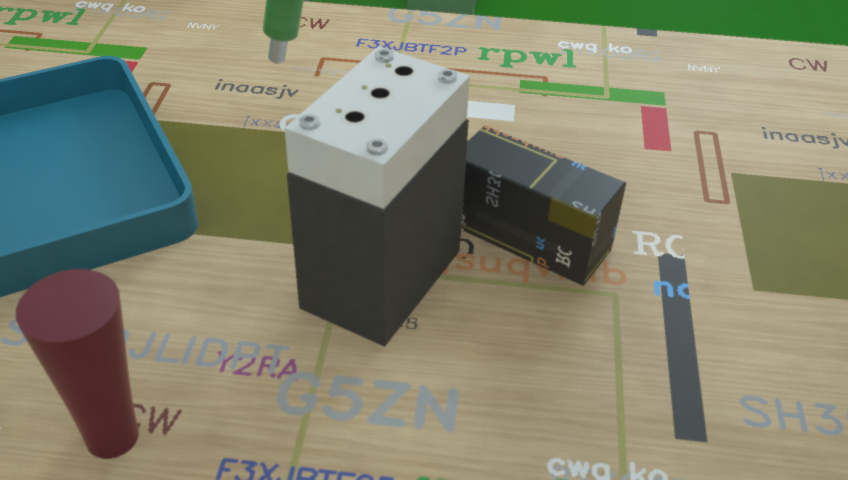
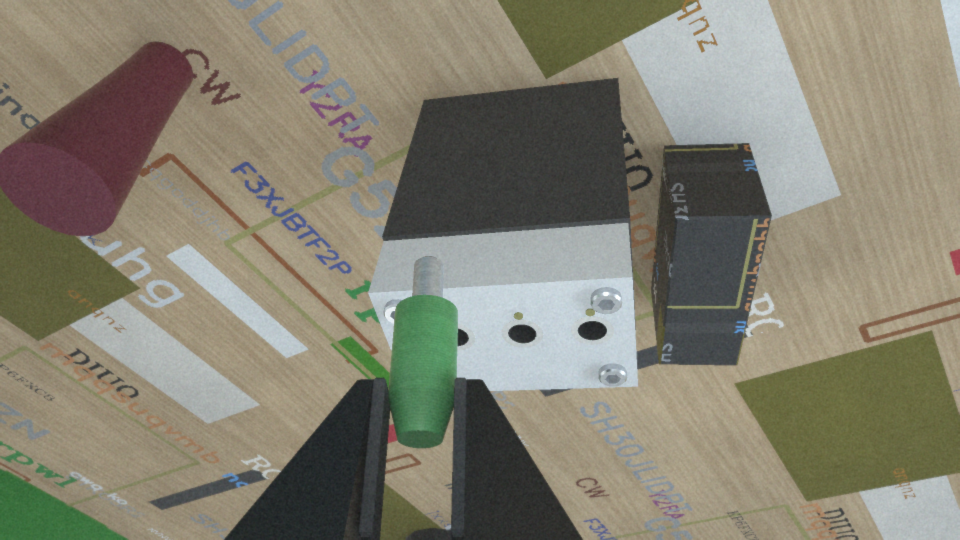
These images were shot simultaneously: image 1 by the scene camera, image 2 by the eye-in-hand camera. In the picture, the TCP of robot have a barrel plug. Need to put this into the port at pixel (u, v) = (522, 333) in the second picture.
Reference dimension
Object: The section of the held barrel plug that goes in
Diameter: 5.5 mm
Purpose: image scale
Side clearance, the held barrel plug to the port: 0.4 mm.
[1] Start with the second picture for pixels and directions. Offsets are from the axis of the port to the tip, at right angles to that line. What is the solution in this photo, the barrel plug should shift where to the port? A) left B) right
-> B
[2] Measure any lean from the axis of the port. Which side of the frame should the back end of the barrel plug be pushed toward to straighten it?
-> Left
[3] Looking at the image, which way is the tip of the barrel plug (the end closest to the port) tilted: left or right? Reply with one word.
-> left
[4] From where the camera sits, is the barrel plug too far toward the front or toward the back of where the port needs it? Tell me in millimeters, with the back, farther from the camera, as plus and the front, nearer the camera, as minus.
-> -26 mm
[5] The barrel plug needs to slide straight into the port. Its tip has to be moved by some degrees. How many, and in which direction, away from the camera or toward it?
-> 9.9 degrees, away from the camera.
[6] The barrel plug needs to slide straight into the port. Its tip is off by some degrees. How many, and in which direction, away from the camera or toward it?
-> 9.9 degrees, toward the camera.
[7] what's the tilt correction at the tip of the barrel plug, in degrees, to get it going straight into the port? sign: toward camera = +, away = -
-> -9.9°
